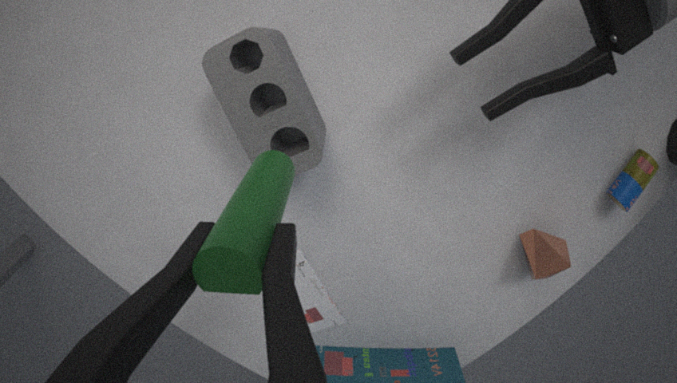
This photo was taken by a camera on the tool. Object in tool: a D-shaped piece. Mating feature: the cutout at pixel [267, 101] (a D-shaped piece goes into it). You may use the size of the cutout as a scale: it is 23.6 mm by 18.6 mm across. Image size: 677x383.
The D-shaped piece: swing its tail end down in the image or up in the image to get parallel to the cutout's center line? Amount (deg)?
0°

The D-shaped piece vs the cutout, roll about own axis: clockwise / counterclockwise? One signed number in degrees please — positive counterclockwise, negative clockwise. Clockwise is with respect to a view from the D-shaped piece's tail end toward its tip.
-23

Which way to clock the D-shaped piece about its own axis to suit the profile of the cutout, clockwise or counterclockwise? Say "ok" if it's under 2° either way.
Counterclockwise

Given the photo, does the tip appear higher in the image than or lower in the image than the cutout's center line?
Lower

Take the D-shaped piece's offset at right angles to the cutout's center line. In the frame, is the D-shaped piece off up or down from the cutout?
down

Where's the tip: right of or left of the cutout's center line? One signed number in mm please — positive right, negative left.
8.9
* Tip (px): [273, 170]
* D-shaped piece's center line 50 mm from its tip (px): [253, 216]
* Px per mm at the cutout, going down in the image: 1.6
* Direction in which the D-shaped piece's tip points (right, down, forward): [0.00, -0.42, 0.91]
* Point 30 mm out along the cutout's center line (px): [257, 111]
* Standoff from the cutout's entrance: 40.7 mm
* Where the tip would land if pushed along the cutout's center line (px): [284, 147]
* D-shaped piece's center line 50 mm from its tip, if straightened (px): [253, 216]
